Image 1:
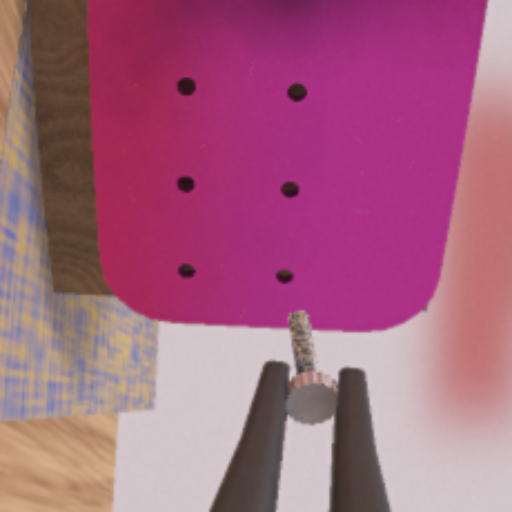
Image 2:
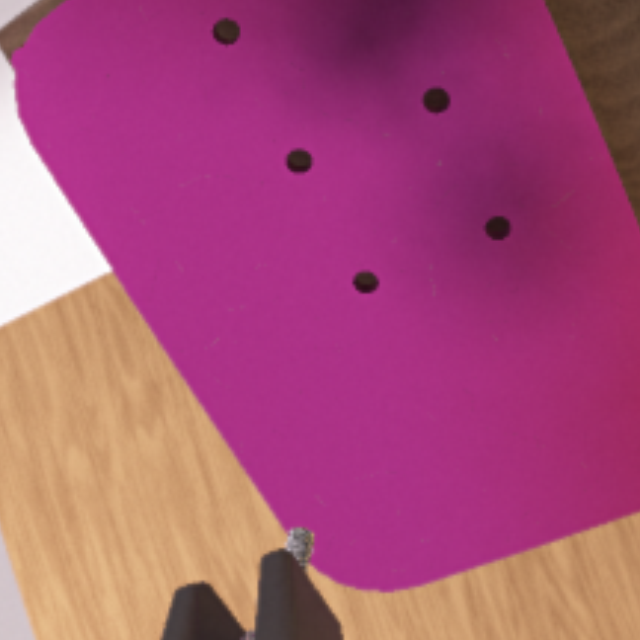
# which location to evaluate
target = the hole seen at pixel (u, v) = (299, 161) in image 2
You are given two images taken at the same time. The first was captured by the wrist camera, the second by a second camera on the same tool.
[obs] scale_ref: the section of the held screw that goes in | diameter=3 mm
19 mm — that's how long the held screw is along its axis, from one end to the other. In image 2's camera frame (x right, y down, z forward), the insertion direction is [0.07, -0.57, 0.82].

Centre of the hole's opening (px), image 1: (290, 189)
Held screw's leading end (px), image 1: (298, 318)
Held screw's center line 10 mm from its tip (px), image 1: (305, 361)
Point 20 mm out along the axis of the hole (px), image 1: (288, 235)
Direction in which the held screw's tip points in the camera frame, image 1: [-0.17, -0.52, 0.84]
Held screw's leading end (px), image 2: (301, 536)
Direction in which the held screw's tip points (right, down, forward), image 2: [0.14, -0.62, 0.77]
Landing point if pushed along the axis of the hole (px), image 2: (342, 253)
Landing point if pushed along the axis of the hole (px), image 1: (299, 120)
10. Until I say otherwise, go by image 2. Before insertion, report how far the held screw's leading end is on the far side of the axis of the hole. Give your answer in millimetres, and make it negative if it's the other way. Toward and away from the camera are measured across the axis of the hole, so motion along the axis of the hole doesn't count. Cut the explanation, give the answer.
14.4
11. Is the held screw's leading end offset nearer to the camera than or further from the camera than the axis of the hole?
Further
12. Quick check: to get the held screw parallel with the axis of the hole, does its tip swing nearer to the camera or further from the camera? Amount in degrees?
Unclear from this view: somewhere between 11° nearer and 27° further. A closer look or another angle would help.
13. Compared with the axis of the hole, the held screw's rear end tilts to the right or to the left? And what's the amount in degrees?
Hard to tell from this view: somewhere between 7° left and 28° right. A closer look or another angle would help.
